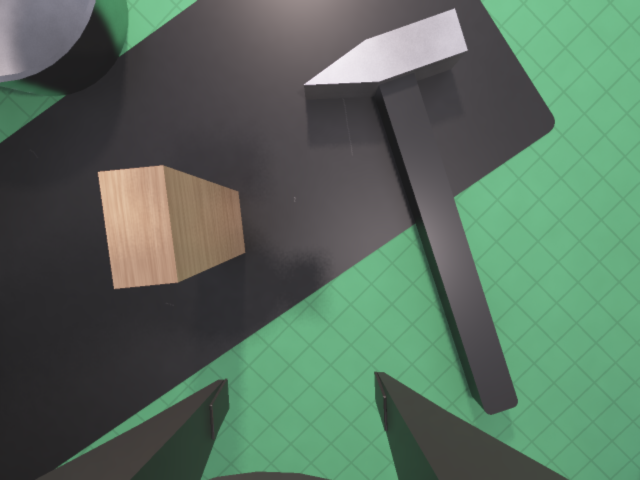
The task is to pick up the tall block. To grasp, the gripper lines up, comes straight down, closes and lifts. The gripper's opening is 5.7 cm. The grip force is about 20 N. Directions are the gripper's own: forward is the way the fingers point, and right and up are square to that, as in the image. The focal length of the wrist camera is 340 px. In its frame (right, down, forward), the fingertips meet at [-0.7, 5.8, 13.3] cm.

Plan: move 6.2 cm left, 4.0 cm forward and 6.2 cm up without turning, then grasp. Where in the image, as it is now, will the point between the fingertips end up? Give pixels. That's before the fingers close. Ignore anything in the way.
[174, 234]

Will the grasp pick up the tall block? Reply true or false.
true

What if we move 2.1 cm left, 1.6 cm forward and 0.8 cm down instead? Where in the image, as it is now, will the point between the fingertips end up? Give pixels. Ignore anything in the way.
[257, 391]

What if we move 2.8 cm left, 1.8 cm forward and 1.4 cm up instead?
[238, 341]
